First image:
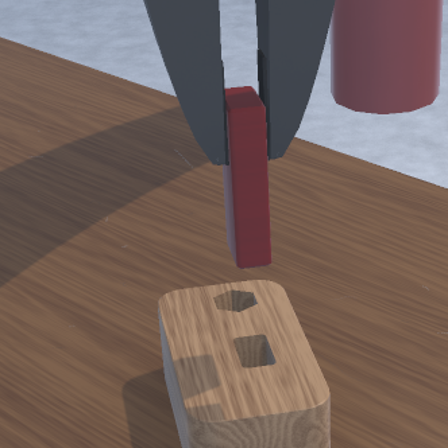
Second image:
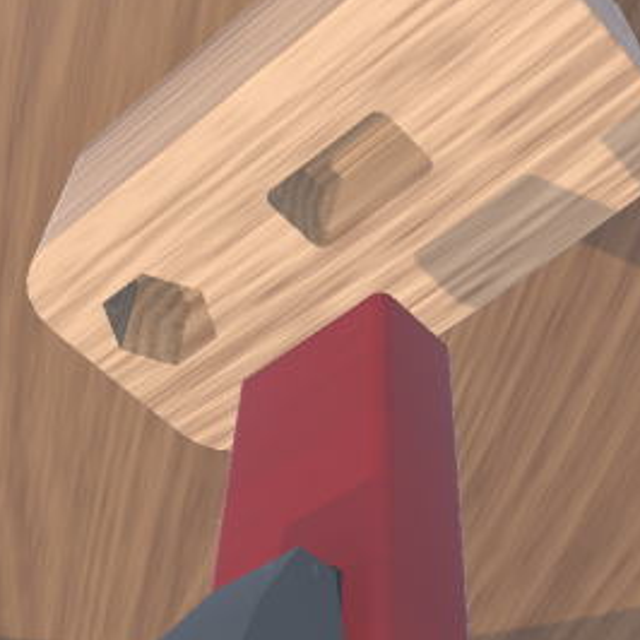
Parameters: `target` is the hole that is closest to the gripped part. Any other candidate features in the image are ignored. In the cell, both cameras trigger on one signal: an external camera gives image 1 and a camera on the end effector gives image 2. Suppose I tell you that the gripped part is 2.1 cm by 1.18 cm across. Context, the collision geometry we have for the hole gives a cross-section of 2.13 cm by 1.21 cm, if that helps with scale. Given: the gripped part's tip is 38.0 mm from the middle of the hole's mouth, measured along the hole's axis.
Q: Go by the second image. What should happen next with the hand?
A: It's lined up and straight, so slide it straight in.
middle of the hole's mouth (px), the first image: (254, 350)
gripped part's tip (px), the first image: (249, 254)
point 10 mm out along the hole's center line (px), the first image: (252, 326)
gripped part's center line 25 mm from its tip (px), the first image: (245, 185)
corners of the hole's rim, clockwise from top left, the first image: (232, 338), (265, 333), (277, 364), (242, 368)
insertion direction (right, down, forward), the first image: [0.03, 0.83, 0.56]
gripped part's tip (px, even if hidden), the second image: (344, 365)
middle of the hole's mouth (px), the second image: (349, 182)
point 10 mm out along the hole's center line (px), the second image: (347, 222)
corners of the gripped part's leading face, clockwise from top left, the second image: (248, 380), (381, 291), (442, 347), (310, 430)
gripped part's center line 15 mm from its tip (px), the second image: (339, 464)
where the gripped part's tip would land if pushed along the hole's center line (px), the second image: (349, 181)
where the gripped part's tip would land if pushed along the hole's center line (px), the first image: (254, 351)
